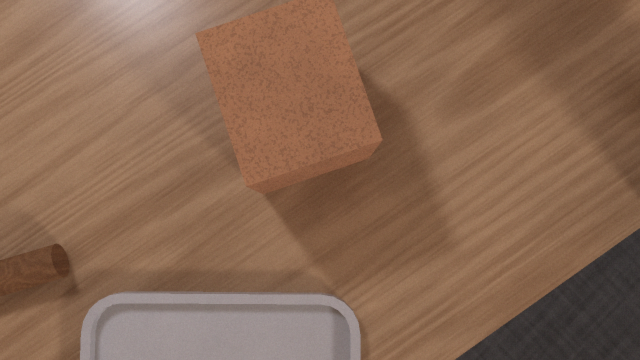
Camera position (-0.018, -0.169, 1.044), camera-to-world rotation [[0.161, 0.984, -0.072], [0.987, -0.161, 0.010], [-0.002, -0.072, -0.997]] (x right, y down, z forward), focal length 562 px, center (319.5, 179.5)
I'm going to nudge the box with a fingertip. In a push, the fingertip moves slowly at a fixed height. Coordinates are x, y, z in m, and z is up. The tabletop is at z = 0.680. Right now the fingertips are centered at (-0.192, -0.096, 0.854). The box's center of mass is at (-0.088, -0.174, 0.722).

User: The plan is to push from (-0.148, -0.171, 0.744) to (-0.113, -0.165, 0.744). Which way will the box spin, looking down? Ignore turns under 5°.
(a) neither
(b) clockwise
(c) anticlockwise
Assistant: b
